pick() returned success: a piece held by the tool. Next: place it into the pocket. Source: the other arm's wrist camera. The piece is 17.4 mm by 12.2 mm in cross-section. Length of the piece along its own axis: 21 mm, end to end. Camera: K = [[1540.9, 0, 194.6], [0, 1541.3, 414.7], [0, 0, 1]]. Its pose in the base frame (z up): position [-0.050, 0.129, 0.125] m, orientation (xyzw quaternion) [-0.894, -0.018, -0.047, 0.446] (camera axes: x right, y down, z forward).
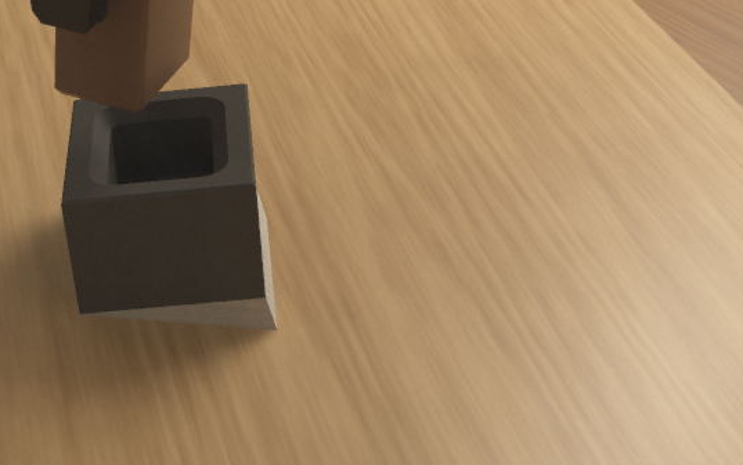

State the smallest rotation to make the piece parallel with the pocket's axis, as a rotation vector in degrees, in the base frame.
[-3, -10, -1]
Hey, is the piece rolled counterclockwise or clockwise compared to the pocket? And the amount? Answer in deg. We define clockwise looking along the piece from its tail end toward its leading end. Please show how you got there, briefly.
Across its leading end, its midline runs from x=86, y=68 to x=159, y=87
Matched to the pocket, that would run from x=82, y=75 to x=162, y=80
So it's rolled about 22° clockwise
=> Clockwise, 22°
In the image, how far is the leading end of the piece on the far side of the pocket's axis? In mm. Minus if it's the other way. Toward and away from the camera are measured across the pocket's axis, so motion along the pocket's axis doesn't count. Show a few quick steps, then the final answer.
Leading end at x=122, y=77, pocket at x=158, y=138
Gap along the axis ≈ 8.1 mm
Pushed straight in, it lands at x=130, y=133
Its miss has a component of 8.7 px away from the camera
Scale that way ≈ 3.41 px/mm
Offset = 8.7 / 3.41 = 2.6 mm
=> 2.6
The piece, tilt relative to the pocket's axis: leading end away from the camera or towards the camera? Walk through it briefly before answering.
If it were straight, the piece would be seen about 66° from end-on
It's seen about 62° from end-on
Its tail end leans 66 - 62 = 4° towards the camera, so its leading end points away from the camera
=> Away
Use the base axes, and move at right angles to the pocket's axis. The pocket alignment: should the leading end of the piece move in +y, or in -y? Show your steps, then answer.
Move right ≈ 3.6 mm, along [0.98, 0.08, 0.20]
Move away from the camera ≈ -2.6 mm, along [-0.07, 1.00, -0.01]
y: 3.6 × 0.08 + -2.6 × 1.0 = -2.3 mm
=> -y
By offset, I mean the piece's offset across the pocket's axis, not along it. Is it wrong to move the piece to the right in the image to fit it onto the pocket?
No
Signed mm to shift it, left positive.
-3.6 mm
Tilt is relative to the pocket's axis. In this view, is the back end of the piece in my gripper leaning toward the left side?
No
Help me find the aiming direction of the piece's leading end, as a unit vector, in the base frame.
[0.03, 0.05, -1.00]
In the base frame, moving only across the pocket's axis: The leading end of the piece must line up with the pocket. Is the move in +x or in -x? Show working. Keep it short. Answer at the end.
Move right ≈ 3.6 mm, along [0.98, 0.08, 0.20]
Move away from the camera ≈ -2.6 mm, along [-0.07, 1.00, -0.01]
x: 3.6 × 0.98 + -2.6 × -0.07 = 3.7 mm
=> +x
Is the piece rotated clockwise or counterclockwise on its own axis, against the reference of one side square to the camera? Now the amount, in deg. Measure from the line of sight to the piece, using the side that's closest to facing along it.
Clockwise, 22°
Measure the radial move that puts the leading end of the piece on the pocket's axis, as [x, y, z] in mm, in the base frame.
[3.8, -2.3, 0.8]
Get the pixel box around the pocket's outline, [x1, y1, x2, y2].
[103, 102, 212, 178]
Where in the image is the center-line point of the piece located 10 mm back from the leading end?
x=126, y=5
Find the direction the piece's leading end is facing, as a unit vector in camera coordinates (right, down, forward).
[-0.07, 0.77, 0.64]
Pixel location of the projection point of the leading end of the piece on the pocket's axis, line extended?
x=151, y=82
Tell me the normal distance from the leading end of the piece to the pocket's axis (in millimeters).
4.5 mm
